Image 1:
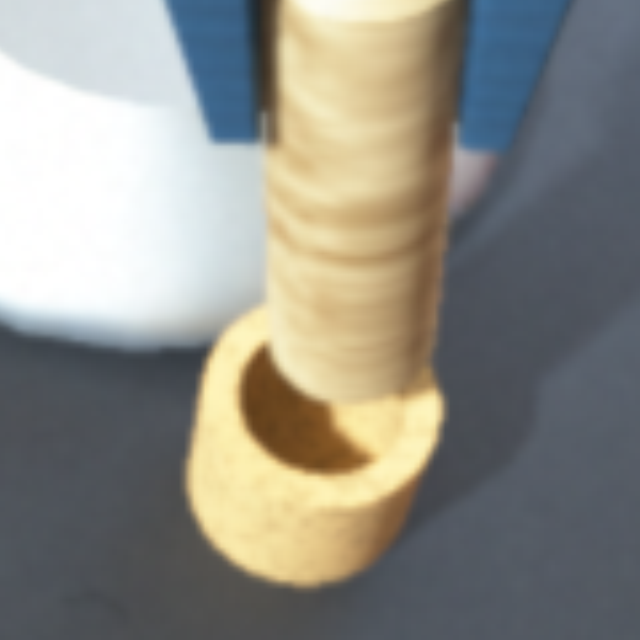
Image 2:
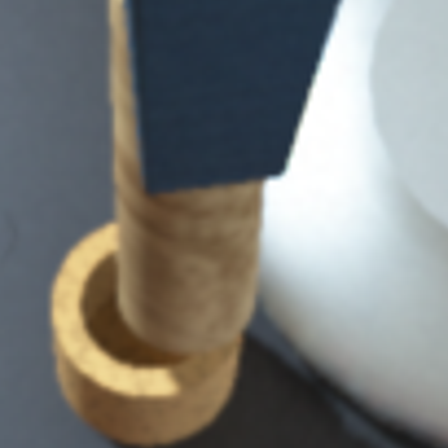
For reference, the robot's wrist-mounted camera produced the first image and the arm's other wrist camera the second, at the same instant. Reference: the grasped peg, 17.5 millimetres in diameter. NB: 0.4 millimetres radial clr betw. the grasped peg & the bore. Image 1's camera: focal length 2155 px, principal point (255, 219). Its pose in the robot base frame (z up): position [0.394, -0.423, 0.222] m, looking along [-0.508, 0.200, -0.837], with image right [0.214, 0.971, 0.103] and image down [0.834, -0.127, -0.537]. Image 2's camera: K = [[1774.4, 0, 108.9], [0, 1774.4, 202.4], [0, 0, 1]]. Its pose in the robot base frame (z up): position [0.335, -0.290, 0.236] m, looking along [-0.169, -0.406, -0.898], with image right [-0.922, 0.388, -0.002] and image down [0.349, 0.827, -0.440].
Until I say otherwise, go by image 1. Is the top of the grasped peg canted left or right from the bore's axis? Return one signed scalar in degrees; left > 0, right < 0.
6.8

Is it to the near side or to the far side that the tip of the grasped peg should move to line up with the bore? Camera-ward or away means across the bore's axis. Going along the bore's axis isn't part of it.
Near side
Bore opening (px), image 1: (322, 398)
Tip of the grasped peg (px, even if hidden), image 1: (351, 340)
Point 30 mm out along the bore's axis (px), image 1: (362, 251)
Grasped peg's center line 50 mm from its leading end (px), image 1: (362, 52)
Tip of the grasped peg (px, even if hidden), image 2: (186, 301)
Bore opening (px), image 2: (148, 304)
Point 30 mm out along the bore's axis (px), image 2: (153, 204)
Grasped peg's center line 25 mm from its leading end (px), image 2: (190, 194)
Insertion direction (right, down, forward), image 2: [0.00, 0.44, 0.90]
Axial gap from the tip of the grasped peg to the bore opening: 5.1 mm
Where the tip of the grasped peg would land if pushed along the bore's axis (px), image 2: (185, 316)
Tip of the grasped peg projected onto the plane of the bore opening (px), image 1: (344, 364)

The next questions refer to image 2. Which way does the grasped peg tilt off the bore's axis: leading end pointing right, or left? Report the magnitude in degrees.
Right, 1.5°
